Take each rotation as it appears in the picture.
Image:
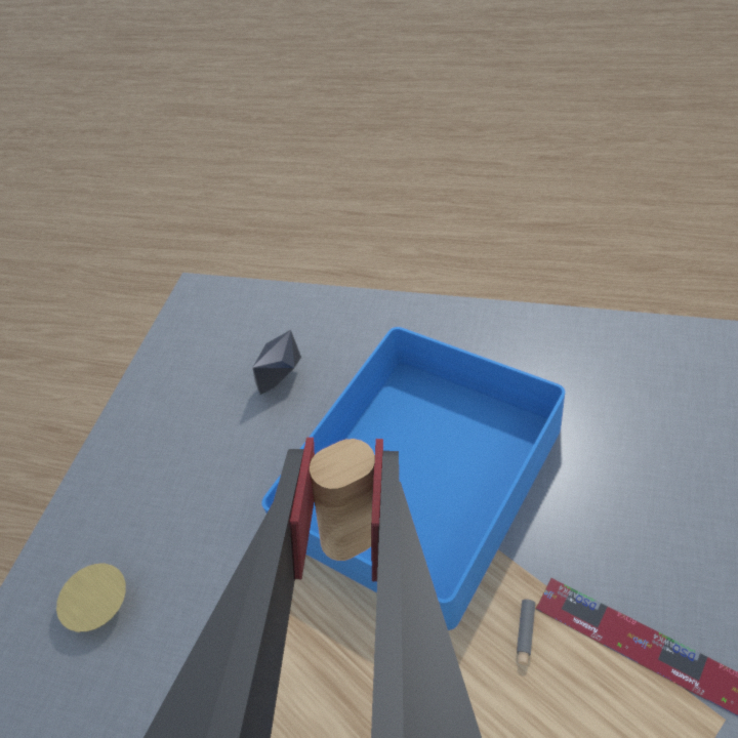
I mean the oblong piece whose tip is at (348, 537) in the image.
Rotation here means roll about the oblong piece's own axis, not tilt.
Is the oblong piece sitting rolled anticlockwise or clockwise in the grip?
Anticlockwise
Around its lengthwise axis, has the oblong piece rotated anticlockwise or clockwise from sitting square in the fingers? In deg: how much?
Anticlockwise, 31°
